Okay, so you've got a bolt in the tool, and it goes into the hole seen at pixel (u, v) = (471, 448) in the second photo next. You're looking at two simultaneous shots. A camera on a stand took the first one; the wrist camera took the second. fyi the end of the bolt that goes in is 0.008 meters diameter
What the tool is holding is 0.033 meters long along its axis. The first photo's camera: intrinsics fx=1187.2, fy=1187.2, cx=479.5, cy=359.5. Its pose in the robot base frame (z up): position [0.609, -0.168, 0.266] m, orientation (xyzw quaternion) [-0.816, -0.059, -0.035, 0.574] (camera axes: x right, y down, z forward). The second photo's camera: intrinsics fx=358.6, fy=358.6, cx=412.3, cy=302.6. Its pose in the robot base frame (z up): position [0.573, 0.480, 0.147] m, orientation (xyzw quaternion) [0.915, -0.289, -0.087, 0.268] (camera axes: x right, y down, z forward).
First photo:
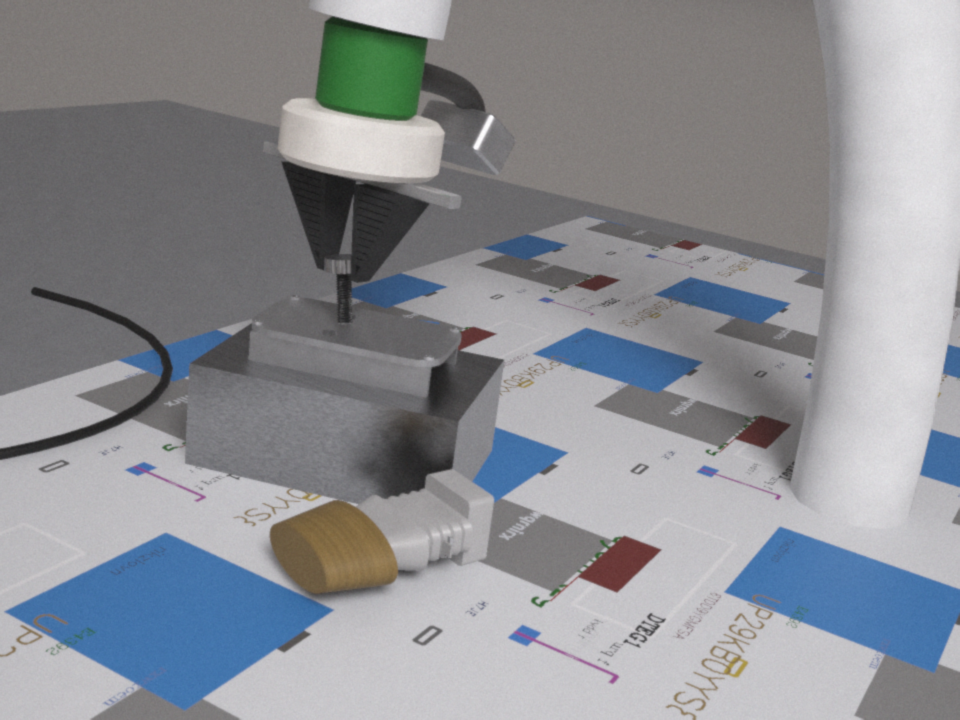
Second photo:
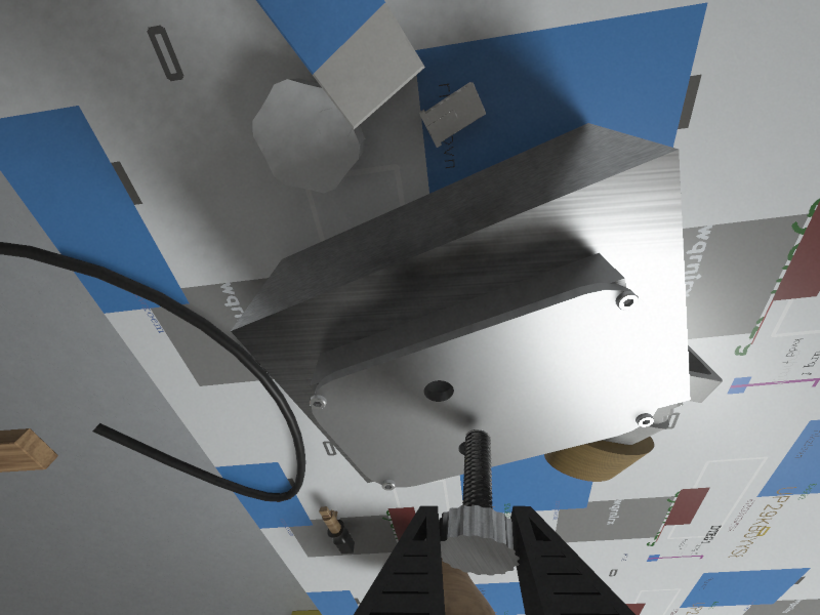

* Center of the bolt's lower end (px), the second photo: [477, 437]
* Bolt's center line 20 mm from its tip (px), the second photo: [477, 501]

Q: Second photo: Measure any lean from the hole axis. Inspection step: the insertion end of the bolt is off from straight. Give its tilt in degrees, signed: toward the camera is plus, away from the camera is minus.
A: -1.7°

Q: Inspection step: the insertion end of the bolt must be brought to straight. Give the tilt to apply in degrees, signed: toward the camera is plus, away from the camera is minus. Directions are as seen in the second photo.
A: 1.7°
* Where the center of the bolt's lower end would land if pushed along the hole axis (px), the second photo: [476, 427]

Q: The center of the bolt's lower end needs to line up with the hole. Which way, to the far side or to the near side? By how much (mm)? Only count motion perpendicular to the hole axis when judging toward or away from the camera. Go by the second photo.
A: 10.1 mm to the far side

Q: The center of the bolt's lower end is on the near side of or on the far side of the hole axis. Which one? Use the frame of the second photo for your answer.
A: Near side
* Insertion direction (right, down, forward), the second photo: [0.01, -0.54, 0.84]
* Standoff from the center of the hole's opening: 3.4 mm
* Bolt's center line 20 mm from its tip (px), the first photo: [344, 283]
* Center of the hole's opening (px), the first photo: [328, 332]
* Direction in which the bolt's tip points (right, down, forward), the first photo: [-0.01, 0.97, 0.25]
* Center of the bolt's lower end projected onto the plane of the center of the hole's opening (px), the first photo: [344, 329]
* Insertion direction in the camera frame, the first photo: [-0.13, 0.93, 0.34]
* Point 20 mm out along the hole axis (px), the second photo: [480, 509]
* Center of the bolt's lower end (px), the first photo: [345, 322]
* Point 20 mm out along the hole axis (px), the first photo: [332, 294]

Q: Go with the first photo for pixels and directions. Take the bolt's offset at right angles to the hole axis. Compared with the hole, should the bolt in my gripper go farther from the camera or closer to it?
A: It should go closer to the camera.
